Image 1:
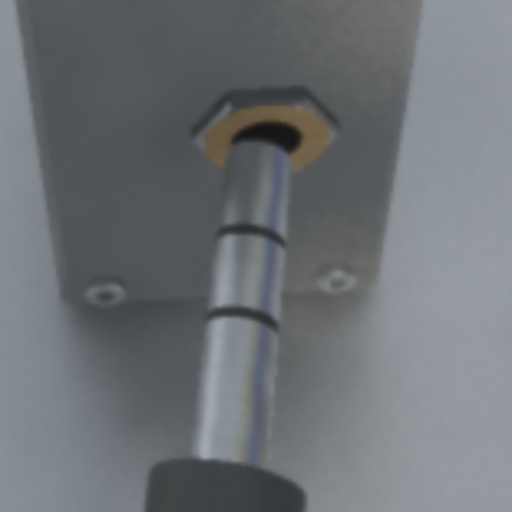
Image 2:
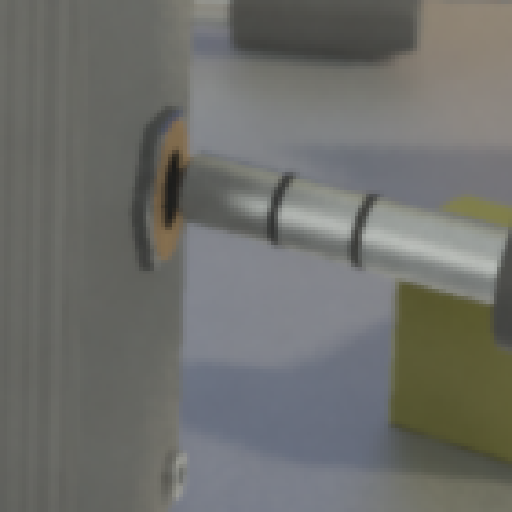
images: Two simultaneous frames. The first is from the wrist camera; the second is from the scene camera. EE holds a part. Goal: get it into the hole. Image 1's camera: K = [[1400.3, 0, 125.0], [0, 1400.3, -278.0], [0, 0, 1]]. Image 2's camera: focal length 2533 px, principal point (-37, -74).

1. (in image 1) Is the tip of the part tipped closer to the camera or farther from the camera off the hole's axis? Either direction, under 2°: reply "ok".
closer
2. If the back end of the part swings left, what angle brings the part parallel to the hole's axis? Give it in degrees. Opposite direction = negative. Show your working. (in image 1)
Tip at (259, 149)
30 mm back along its center line: (226, 486)
If it were straight, that would be at (300, 481)
The difference has a component of 74.0 px left
At about 12.34 px/mm, that's 74.0 / 12.34 = 6.0 mm
Its back end leans asin(6.0 / 30) = 12° that way, so its tip points right
Final answer: -12
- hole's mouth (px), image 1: (266, 140)
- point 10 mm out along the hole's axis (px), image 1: (279, 236)
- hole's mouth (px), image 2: (171, 189)
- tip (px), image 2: (186, 183)
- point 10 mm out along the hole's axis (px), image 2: (284, 202)
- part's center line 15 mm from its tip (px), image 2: (347, 225)
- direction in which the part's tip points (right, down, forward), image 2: [-0.86, -0.19, 0.47]
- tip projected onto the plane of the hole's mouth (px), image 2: (169, 181)
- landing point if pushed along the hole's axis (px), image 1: (257, 135)
